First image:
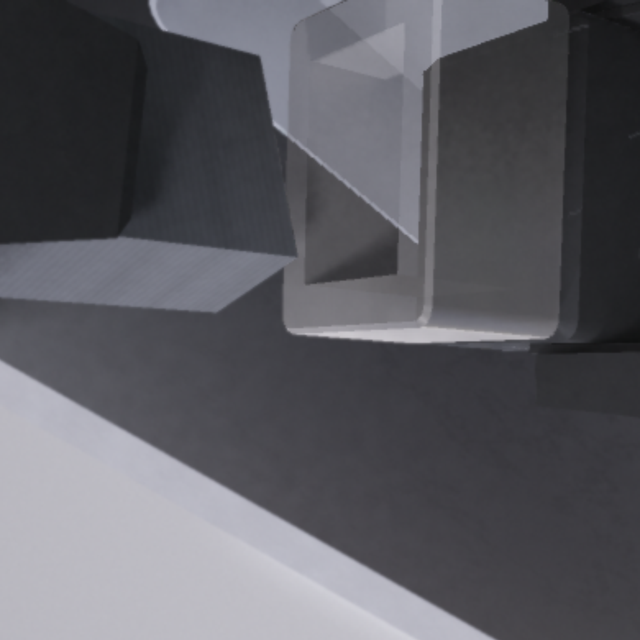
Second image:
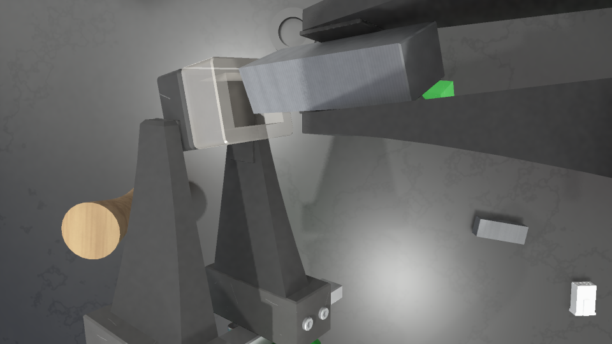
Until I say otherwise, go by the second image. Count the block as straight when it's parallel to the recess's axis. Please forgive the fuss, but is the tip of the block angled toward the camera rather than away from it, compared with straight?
No

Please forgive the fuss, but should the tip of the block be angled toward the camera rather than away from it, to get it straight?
Yes

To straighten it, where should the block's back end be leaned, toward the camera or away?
It should be leaned away from the camera.

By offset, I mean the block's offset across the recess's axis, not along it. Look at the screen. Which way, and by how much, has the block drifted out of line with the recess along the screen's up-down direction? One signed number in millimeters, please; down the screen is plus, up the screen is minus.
-3.5 mm

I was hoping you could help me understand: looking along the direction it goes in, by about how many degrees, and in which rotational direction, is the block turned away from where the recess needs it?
18° counterclockwise

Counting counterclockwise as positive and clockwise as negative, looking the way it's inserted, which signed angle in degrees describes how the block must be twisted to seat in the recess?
-18°

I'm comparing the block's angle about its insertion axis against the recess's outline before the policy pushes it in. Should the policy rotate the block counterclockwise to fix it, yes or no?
No.

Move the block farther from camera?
Yes

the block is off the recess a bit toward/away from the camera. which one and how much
toward, 2.0 mm

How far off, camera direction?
2.0 mm too close to the camera.

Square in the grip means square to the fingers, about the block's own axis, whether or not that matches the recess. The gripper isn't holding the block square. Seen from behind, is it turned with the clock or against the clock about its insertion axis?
It's turned against the clock.

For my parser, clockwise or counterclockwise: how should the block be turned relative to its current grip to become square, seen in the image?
clockwise

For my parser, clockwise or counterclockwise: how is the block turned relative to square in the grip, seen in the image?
counterclockwise

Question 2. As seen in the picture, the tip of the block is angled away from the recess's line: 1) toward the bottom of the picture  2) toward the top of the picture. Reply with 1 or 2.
2

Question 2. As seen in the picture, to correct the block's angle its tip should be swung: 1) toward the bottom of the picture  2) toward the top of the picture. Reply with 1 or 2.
1
